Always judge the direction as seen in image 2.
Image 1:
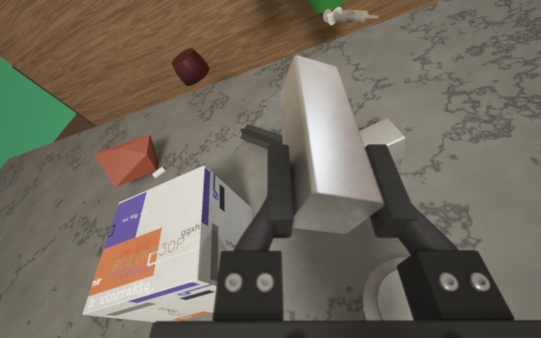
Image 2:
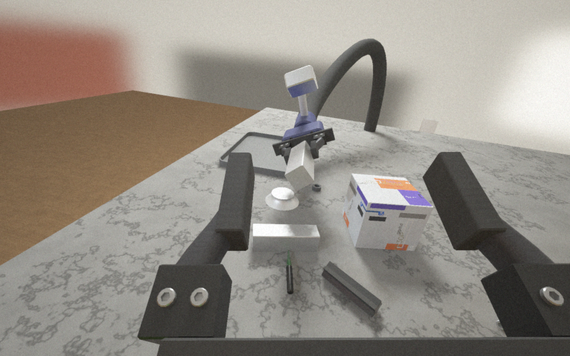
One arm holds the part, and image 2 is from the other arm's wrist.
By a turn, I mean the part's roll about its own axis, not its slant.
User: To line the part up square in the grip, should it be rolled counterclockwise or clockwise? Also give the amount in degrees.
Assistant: Clockwise, 16 degrees

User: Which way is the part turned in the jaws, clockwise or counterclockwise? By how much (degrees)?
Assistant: Counterclockwise, 16 degrees
